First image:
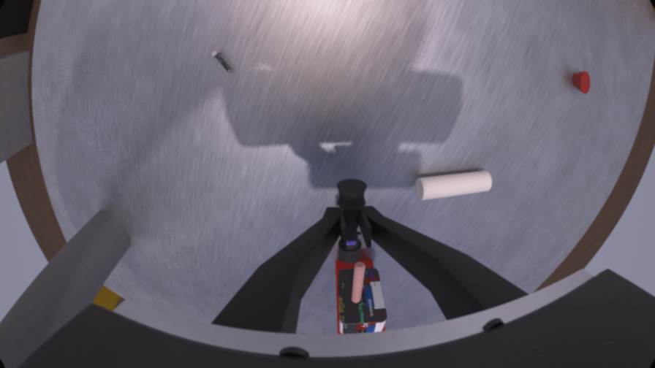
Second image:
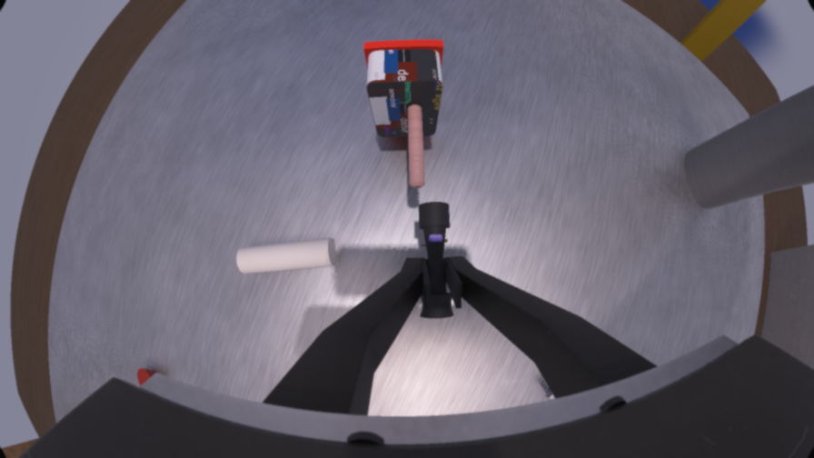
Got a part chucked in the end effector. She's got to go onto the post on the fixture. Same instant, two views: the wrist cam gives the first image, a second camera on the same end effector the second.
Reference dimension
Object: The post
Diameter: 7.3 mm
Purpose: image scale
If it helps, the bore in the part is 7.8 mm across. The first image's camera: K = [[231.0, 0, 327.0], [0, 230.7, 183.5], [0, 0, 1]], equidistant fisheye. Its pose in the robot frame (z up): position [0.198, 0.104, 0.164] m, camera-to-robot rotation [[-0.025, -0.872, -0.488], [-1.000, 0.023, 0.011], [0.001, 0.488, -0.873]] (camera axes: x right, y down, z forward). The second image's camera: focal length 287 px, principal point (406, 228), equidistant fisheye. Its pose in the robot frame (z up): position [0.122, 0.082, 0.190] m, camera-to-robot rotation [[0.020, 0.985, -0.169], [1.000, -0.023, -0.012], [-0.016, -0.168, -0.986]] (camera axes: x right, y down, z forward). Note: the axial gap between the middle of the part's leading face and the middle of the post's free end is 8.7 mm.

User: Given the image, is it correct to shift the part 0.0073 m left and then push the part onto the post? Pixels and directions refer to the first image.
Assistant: Not yet. That move goes the wrong way. Move the part 0.0073 m right. Then guide it straight on.
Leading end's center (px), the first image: (349, 255)
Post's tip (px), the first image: (360, 264)
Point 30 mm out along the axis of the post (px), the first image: (363, 230)
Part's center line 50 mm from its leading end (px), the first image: (351, 185)
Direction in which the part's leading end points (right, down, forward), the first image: [0.03, 0.89, 0.46]
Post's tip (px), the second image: (417, 186)
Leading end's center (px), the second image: (433, 205)
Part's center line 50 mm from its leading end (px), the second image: (436, 314)
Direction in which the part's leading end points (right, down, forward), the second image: [-0.02, -0.99, 0.14]
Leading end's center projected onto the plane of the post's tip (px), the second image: (432, 187)
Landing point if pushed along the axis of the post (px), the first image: (348, 264)
